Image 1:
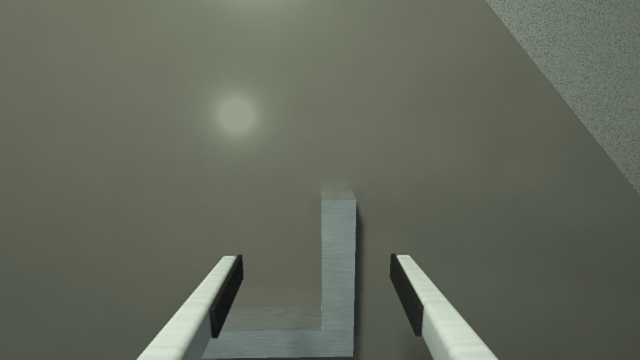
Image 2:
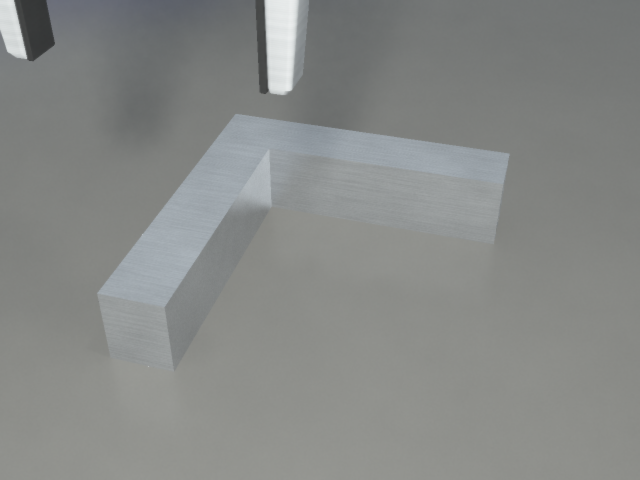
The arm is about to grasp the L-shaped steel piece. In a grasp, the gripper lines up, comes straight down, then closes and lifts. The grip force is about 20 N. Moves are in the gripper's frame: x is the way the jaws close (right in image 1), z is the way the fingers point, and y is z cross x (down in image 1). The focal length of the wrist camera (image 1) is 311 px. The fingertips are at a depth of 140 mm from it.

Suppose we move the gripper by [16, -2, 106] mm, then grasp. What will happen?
It swings in the fingers, since they grip too far from its center of mass.

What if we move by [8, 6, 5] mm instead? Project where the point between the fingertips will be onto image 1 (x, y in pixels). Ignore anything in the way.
[334, 271]

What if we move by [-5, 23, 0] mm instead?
[305, 311]
